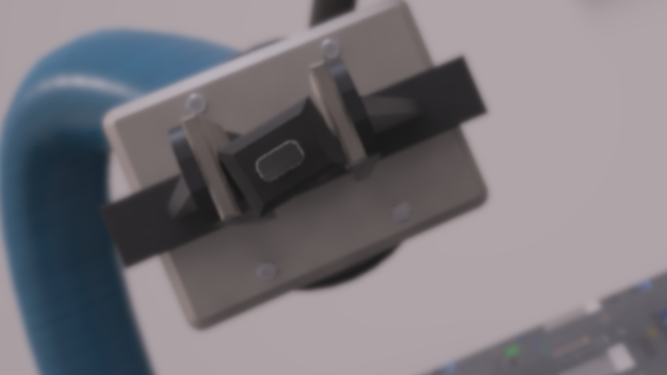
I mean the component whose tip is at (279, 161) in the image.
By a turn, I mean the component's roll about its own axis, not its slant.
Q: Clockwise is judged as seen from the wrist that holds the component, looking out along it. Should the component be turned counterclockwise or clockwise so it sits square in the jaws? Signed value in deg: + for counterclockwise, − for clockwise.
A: +8.7
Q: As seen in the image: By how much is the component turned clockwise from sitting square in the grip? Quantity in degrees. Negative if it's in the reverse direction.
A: -8.7
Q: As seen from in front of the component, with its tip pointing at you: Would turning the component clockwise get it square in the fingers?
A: Yes
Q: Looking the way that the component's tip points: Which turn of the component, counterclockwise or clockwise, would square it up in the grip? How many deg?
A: 8.7° counterclockwise
